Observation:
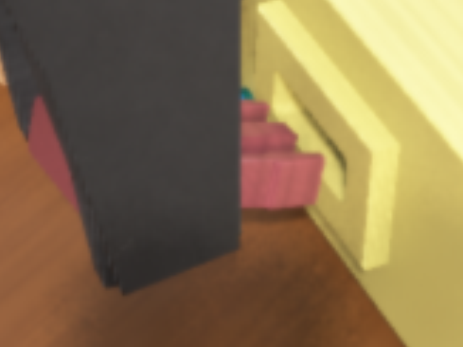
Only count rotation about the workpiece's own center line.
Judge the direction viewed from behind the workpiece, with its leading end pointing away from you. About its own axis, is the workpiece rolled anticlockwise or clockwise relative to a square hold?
anticlockwise
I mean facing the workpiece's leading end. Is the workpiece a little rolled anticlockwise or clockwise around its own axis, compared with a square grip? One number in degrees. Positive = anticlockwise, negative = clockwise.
-11
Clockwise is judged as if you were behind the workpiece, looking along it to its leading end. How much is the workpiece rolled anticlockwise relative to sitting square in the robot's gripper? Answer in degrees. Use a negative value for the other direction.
11
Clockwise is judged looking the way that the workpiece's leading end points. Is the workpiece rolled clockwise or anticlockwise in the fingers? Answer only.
anticlockwise
